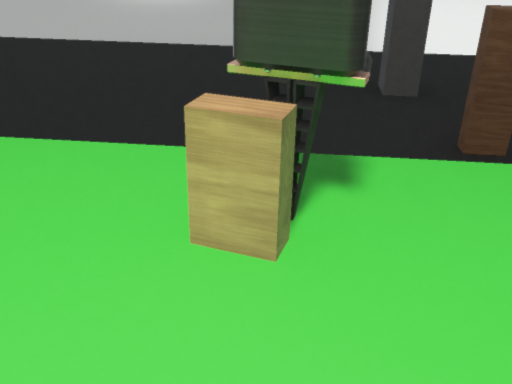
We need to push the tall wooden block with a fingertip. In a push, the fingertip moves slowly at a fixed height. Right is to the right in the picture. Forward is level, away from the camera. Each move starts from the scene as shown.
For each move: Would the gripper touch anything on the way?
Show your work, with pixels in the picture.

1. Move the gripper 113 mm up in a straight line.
Path of the gripper's tip: (289, 217) to (296, 74)
Height above the table: 4 mm to 118 mm
Nothing is in the way.
Answer: No.

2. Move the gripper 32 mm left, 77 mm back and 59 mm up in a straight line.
Path of the gripper's tip: (289, 217) to (247, 195)
Height above the table: 4 mm to 63 mm
After 15 mm, a finger hits the tall wooden block at (269, 101).
Answer: Yes.

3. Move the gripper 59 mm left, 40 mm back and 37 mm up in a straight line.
Path of the gripper's tip: (289, 217) to (207, 199)
Height above the table: 4 mm to 41 mm
After 18 mm, a finger hits the tall wooden block at (256, 99).
Answer: Yes.
